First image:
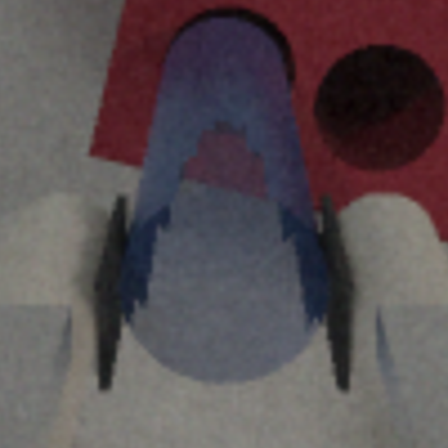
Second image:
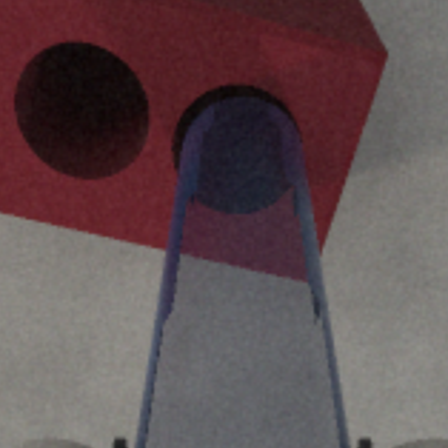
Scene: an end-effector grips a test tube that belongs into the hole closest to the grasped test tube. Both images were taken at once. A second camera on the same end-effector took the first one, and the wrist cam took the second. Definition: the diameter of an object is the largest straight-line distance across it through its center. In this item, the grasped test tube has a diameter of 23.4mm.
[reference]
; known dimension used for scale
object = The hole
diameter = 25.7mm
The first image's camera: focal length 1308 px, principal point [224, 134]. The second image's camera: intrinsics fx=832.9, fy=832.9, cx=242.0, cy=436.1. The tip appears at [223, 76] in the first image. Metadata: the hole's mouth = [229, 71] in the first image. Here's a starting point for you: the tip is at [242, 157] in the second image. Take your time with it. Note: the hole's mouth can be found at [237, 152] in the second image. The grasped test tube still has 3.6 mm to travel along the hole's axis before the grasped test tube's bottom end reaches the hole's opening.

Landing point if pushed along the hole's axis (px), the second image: [242, 151]
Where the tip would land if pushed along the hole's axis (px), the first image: [224, 72]

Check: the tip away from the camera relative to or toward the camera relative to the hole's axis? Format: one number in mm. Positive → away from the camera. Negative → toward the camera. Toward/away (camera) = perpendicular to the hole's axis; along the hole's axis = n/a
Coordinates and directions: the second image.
0
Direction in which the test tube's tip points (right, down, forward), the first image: [0.00, -0.26, 0.97]
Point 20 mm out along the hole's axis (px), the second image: [236, 192]
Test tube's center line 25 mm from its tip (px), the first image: [223, 108]
